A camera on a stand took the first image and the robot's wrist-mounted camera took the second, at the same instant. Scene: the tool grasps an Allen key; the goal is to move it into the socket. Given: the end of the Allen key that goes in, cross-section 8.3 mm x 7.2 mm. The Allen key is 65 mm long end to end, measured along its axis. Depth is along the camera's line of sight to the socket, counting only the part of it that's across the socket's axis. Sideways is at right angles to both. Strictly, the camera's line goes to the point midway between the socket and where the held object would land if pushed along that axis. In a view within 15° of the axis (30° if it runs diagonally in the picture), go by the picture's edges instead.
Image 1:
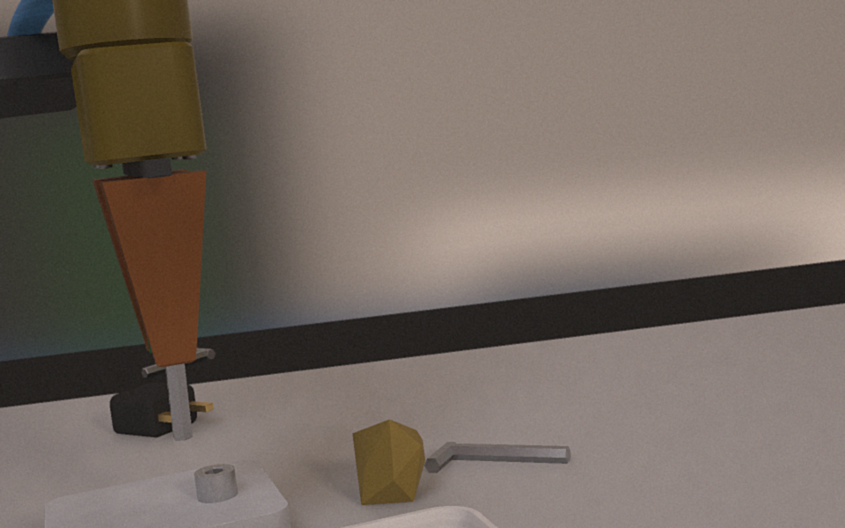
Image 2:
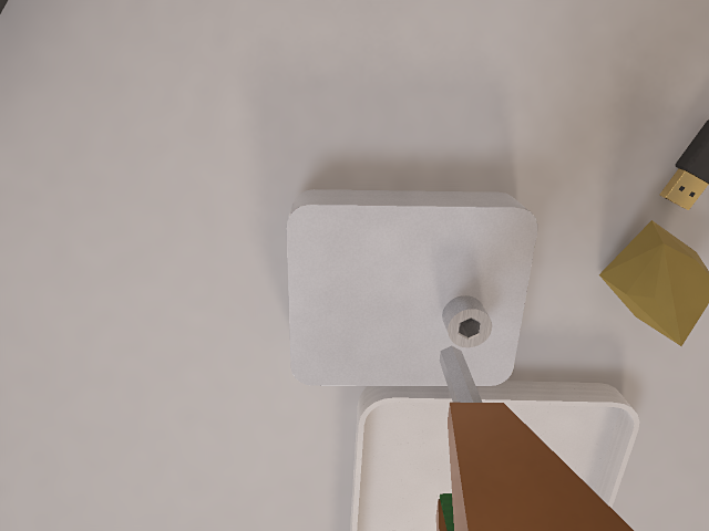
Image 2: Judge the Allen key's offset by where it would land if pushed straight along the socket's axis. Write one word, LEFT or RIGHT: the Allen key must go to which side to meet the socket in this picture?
RIGHT
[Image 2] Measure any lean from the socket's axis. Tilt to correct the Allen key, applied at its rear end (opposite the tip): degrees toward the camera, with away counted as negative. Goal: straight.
3°
